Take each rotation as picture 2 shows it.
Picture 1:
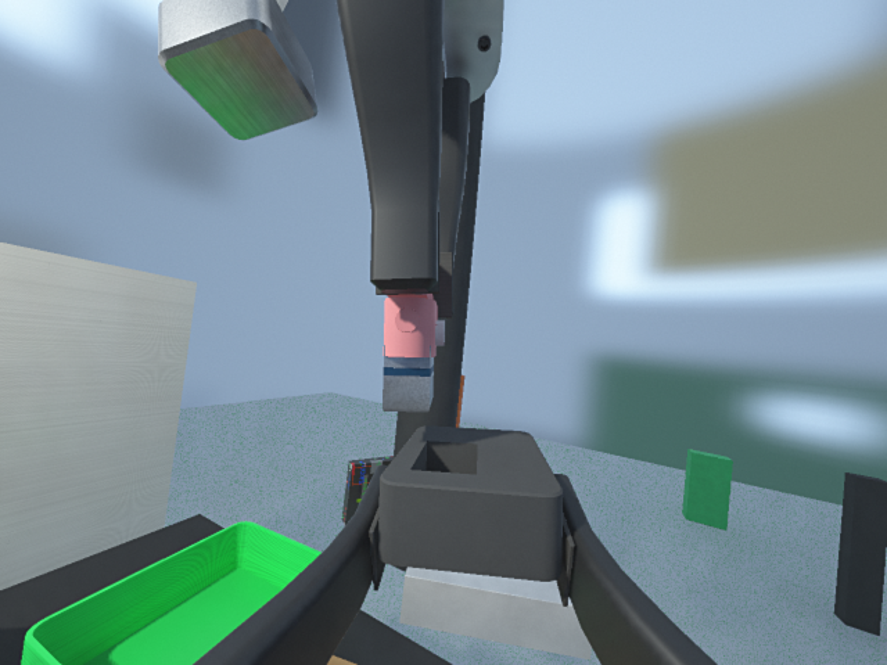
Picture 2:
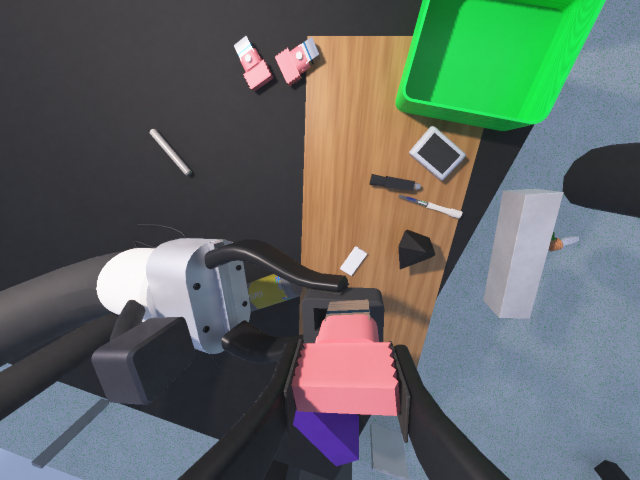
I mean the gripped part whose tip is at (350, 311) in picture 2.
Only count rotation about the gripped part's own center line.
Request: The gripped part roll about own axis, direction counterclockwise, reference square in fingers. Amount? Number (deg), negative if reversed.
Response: 6
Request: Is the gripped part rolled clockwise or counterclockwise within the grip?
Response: Counterclockwise
